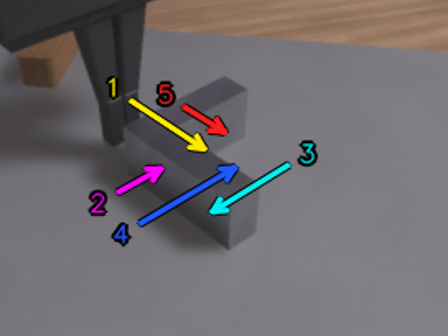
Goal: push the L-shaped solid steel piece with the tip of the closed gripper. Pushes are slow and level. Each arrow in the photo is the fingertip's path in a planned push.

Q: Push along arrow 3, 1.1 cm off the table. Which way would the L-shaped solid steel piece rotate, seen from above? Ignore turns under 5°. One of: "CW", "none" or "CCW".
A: CW
